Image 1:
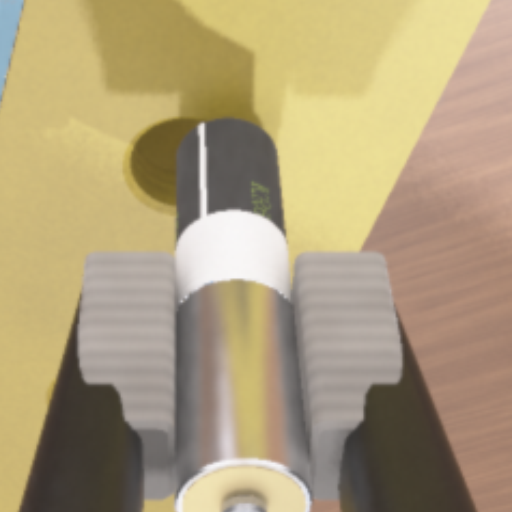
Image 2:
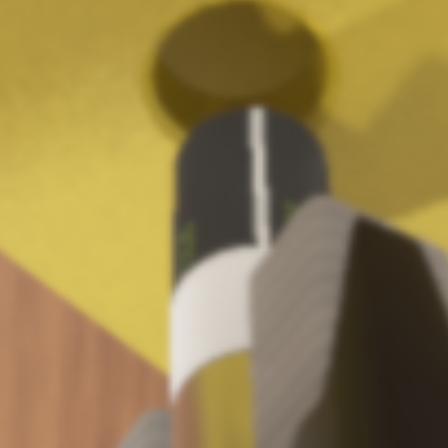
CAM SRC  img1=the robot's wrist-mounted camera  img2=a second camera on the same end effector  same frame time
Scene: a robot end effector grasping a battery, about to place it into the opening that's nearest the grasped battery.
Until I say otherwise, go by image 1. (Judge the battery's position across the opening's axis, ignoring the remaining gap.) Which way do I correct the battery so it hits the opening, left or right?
left
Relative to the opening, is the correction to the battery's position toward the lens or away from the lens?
Away from the lens
